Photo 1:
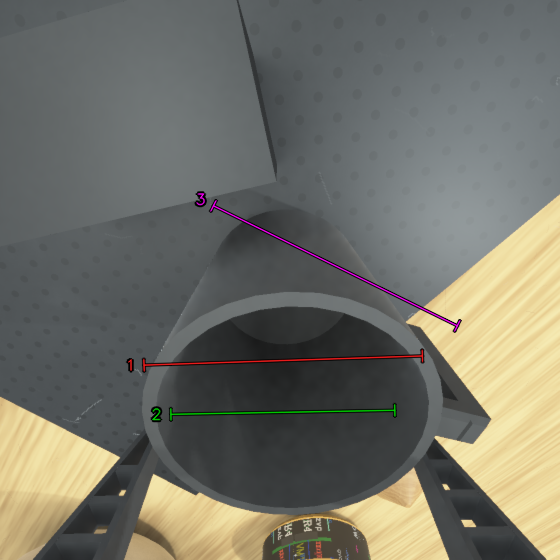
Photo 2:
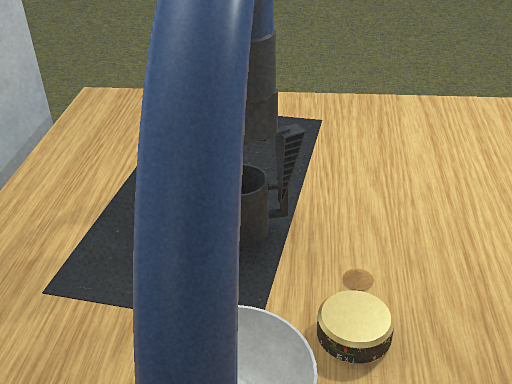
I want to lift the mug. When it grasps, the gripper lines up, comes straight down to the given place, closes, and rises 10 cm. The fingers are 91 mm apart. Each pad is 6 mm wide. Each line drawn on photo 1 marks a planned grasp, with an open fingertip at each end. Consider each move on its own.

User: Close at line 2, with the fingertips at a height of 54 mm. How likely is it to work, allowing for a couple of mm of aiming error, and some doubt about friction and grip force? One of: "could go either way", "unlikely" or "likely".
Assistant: unlikely

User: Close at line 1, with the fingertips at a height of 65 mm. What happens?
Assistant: It's held firmly, and lifts cleanly.
